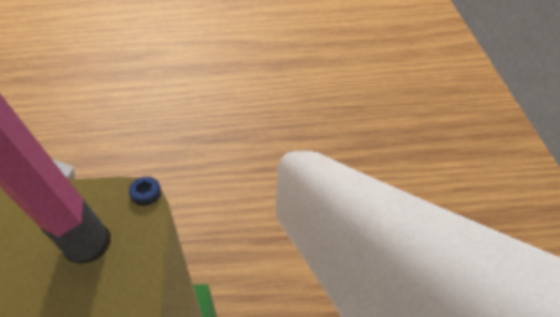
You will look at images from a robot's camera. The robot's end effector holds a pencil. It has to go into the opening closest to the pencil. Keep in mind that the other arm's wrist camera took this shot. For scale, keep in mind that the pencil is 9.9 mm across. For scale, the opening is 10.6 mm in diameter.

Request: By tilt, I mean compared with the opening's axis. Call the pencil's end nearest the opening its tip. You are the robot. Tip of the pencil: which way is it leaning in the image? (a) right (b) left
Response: a
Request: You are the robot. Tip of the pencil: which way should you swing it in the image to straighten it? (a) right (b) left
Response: b
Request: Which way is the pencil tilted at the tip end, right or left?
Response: Right
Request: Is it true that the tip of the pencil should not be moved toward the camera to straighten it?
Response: No
